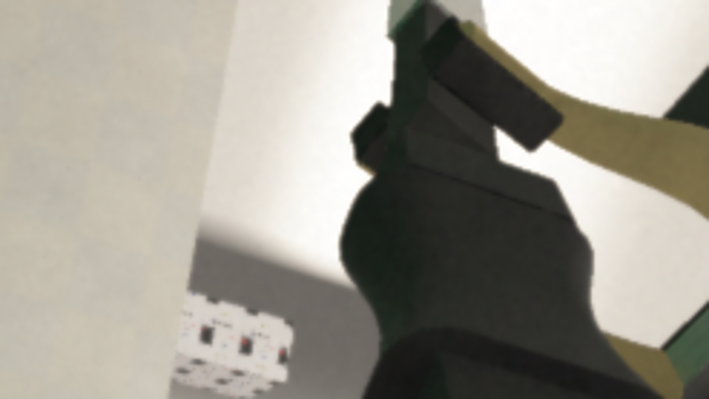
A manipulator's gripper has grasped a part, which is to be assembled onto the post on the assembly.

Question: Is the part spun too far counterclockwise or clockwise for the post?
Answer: Counterclockwise

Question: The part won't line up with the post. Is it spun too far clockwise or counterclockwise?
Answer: It's spun 19° too far counterclockwise.

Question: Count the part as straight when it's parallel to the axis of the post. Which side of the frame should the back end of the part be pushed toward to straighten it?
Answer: Left

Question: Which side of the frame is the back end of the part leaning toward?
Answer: Right

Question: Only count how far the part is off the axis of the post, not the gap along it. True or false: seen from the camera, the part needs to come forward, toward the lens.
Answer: False

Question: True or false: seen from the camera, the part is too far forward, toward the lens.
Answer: True

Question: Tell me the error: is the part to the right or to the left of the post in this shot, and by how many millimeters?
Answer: To the right, 0.9 millimeters

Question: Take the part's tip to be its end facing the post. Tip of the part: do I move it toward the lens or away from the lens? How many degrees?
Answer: Away from the lens, 2°

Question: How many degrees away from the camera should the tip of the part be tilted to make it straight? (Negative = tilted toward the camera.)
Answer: 2°
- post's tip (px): (443, 154)
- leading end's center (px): (454, 212)
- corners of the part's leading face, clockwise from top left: (397, 122), (561, 179), (507, 297), (348, 245)
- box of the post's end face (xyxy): [386, 99, 501, 207]
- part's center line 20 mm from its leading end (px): (475, 283)
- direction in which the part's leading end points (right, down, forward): [-0.08, -0.48, 0.87]
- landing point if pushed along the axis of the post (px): (449, 141)
